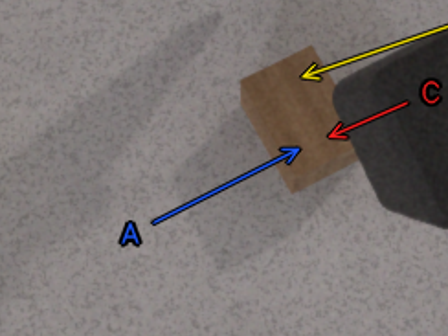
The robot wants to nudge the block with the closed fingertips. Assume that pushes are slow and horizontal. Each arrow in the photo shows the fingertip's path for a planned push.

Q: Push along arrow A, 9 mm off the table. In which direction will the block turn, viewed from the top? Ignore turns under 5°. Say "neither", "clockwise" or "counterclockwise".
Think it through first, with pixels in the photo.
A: The push goes from (153, 222) to (298, 149).
In the photo, it goes mostly right.
The center of mass is at (301, 121).
The push's line passes below the center of mass.
Pushing right, below the center of mass, turns it counterclockwise.
Answer: counterclockwise
